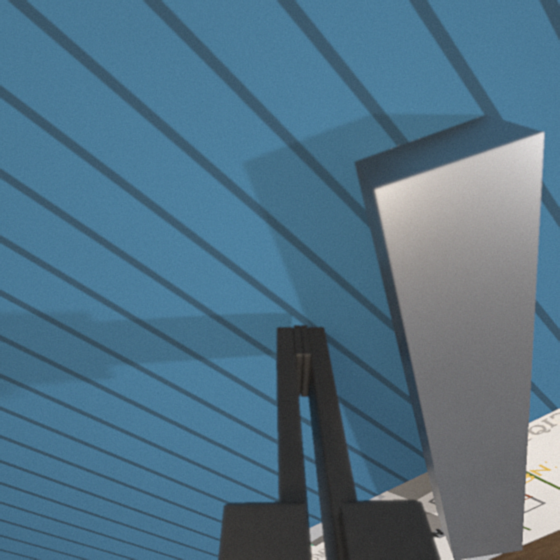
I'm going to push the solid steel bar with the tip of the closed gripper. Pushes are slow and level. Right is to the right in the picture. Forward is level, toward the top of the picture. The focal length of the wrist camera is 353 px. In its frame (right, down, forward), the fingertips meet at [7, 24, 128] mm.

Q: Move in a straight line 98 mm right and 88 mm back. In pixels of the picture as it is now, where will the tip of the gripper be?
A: [489, 471]

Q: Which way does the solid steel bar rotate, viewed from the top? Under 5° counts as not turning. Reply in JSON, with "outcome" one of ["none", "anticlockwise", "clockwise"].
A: {"outcome": "anticlockwise"}
